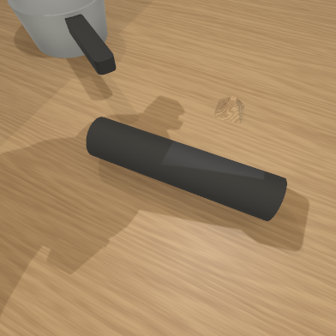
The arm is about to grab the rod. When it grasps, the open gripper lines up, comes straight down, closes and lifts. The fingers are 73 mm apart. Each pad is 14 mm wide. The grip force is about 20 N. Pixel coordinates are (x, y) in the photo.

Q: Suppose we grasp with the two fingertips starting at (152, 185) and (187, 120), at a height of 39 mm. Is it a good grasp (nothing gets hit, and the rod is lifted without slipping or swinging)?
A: No.
